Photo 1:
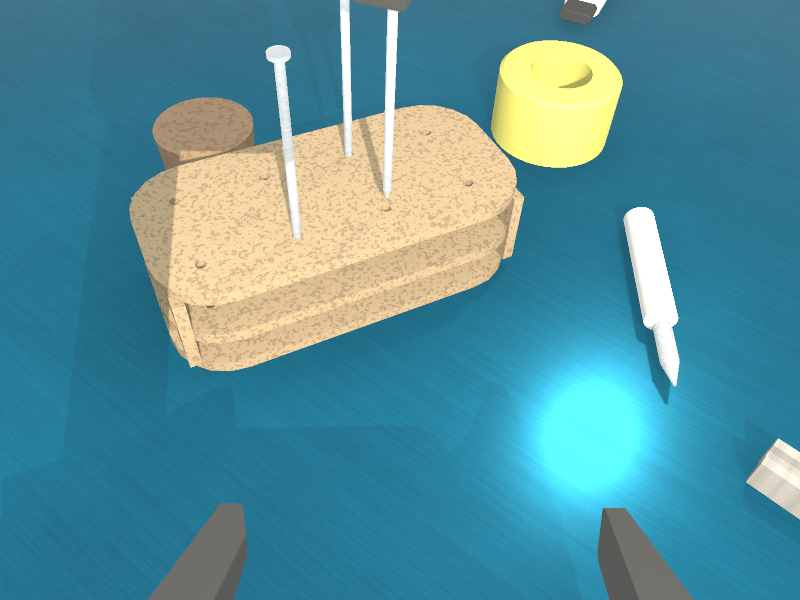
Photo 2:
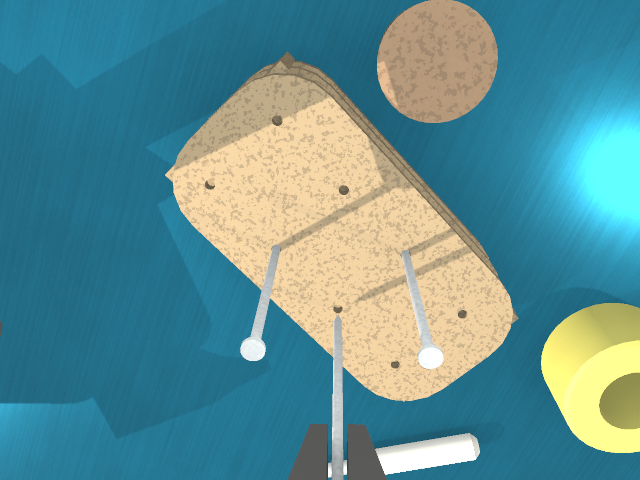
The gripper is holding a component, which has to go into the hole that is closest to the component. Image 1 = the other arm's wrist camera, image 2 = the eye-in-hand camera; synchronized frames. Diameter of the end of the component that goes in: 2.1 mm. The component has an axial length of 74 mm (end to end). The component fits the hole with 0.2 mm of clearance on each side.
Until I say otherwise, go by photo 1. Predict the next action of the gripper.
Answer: It's lined up and straight, so slide it straight in.
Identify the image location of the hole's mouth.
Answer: [385, 208]
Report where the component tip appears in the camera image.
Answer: [386, 198]
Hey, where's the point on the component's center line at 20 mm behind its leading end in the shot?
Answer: [388, 131]
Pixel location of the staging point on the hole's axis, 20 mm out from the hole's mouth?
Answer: [387, 143]
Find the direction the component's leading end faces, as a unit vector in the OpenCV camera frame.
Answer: [-0.04, 0.65, 0.76]
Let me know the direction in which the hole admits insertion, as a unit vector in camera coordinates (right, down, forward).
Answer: [-0.03, 0.65, 0.75]
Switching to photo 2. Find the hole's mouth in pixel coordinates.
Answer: [337, 309]
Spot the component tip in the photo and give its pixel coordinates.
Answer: [337, 315]
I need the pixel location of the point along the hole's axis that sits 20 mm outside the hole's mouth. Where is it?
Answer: [337, 348]
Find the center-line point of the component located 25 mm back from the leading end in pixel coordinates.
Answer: [337, 369]
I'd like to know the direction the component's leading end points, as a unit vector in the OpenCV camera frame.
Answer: [0.03, -0.38, 0.92]
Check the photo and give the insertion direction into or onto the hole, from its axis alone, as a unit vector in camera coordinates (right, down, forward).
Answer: [0.03, -0.38, 0.93]
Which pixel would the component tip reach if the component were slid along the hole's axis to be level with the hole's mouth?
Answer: [338, 309]
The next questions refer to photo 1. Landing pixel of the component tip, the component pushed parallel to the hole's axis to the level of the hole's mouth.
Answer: [386, 208]
